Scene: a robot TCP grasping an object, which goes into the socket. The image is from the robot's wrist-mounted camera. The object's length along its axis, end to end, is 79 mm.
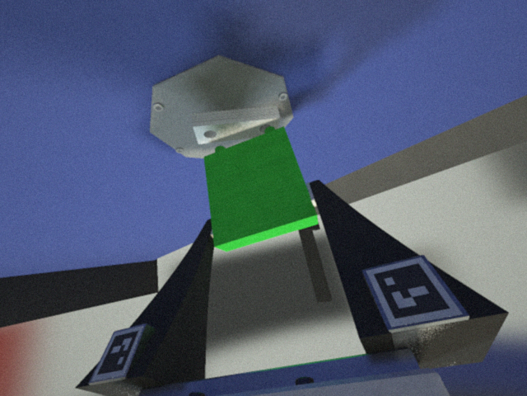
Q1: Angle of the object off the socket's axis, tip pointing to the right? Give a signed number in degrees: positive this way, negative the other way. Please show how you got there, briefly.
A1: Tip at [244, 139]
50 mm back along its center line: [257, 194]
If it were straight, that would be at [256, 198]
The difference has a component of 1.7 px to the right
At about 1.44 px/mm, that's 1.7 / 1.44 = 1.2 mm
Its tail end leans asin(1.2 / 50) = 1° that way, so its tip points to the left
Answer: -1

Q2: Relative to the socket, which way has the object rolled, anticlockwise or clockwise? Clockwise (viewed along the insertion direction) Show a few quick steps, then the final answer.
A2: Across its tip, its midline runs from [215, 150] to [274, 128]
Matched to the socket, that would run from [212, 143] to [275, 135]
So it's rolled about 20° anticlockwise
Answer: Anticlockwise

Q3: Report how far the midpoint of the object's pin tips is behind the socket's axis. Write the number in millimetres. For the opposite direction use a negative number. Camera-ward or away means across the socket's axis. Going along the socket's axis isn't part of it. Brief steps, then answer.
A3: Tip at [244, 139], socket at [238, 131]
Gap along the axis ≈ 3.5 mm
Pushed straight in, it lands at [243, 135]
Its miss has a component of 5.3 px away from the viewer
Scale that way ≈ 0.78 px/mm
Offset = 5.3 / 0.78 = 6.8 mm
Answer: 6.8

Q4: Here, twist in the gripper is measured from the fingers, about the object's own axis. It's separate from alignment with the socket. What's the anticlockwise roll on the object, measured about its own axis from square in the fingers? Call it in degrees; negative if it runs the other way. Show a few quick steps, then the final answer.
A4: Across its tip, its midline runs from [215, 150] to [274, 128]
Square in the fingers, that would run from [216, 152] to [273, 125]
So it's rolled about 6° clockwise
Answer: -6

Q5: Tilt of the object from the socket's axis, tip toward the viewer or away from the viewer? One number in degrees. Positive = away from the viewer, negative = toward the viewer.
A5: 8

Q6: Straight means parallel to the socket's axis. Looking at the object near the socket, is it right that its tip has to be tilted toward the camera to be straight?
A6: Yes
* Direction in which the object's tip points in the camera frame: [-0.22, -0.86, 0.46]
